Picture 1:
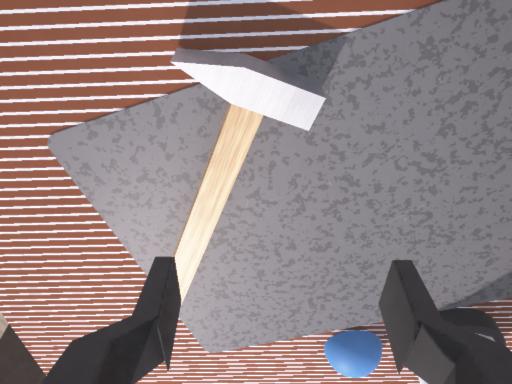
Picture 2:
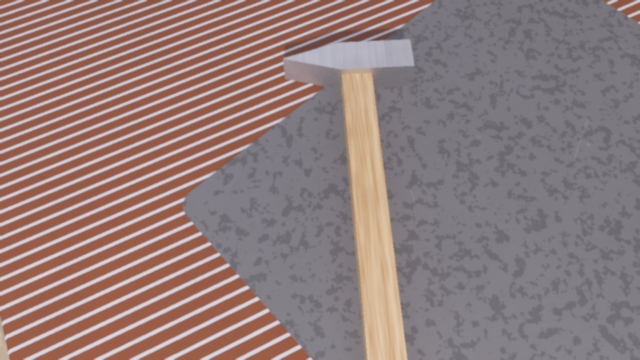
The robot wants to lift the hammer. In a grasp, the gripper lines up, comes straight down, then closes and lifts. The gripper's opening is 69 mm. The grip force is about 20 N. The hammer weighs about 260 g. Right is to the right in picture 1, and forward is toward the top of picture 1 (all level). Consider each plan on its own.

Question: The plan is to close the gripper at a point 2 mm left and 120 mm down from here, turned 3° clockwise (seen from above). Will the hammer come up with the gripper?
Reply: Yes.

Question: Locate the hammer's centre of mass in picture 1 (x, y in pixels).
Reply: (249, 112)

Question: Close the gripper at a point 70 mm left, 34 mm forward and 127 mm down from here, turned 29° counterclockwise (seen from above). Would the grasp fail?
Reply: Yes.

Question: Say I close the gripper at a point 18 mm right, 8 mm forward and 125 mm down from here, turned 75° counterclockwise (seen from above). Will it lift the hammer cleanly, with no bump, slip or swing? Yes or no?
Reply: Yes

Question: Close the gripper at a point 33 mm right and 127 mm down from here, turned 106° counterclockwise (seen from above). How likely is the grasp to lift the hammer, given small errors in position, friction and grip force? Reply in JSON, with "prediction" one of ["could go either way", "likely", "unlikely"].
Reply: {"prediction": "unlikely"}

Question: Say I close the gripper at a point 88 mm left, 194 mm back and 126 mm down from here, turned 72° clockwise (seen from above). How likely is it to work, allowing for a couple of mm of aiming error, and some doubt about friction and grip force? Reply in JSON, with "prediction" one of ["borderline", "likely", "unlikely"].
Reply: {"prediction": "unlikely"}

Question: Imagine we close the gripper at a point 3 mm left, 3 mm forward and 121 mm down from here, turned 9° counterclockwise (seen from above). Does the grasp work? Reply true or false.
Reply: true
